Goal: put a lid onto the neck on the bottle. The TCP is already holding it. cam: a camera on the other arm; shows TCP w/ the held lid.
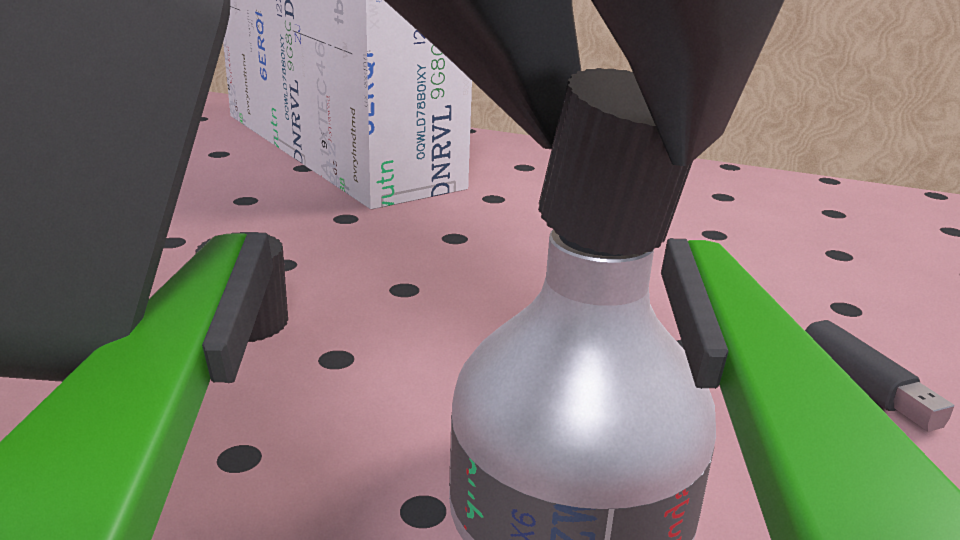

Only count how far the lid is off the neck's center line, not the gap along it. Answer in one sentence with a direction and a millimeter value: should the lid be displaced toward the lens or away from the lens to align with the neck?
It should be displaced 1.5 mm toward the lens.
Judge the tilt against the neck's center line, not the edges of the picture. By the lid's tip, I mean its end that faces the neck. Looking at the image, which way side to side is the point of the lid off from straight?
Left
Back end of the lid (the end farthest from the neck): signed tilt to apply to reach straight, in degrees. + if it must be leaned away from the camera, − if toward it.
7°
